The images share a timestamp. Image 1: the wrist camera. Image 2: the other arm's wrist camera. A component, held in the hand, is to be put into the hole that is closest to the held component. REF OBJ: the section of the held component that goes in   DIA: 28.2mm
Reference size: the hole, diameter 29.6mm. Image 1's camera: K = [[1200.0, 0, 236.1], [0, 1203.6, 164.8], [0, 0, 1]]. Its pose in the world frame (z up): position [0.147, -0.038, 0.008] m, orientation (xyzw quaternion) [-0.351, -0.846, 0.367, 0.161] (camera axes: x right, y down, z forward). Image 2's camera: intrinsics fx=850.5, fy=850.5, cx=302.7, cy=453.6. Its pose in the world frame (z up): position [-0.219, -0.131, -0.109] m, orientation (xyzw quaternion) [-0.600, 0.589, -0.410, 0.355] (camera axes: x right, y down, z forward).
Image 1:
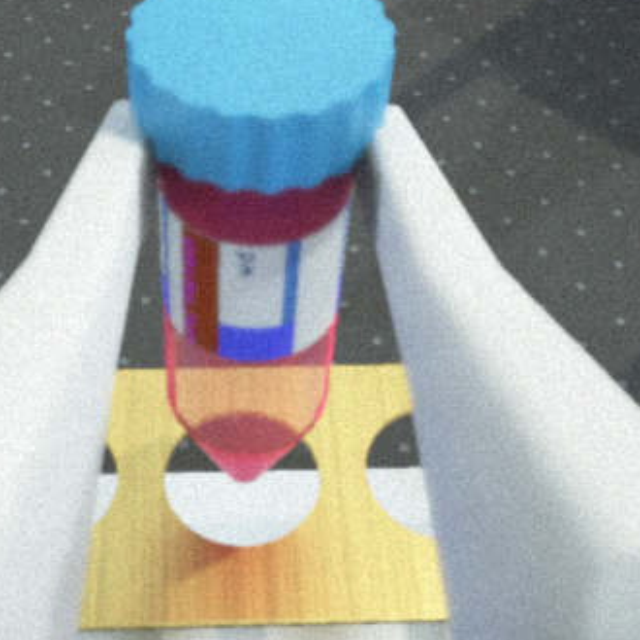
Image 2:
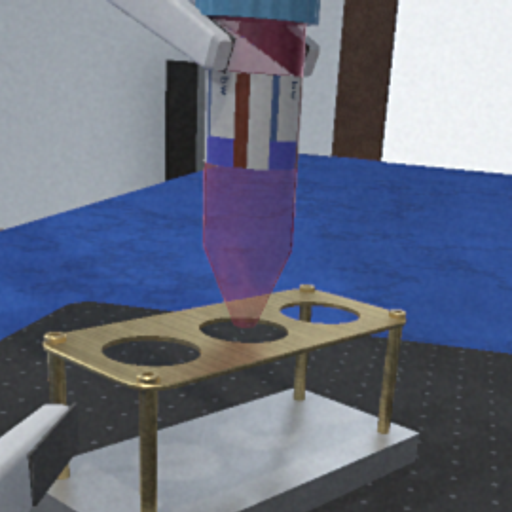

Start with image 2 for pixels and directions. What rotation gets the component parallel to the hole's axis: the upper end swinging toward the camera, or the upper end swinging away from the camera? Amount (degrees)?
0°
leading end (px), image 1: [243, 467]
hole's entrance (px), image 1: [242, 474]
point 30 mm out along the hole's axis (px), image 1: [245, 376]
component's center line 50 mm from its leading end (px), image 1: [250, 291]
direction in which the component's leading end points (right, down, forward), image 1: [-0.02, 0.73, 0.68]
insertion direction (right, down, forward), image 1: [-0.01, 0.73, 0.68]
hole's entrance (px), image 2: [244, 329]
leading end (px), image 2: [244, 324]
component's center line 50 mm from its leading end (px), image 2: [251, 164]
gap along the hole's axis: 1.7 mm
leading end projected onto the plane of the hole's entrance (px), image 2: [244, 330]
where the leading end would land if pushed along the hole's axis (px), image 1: [243, 472]
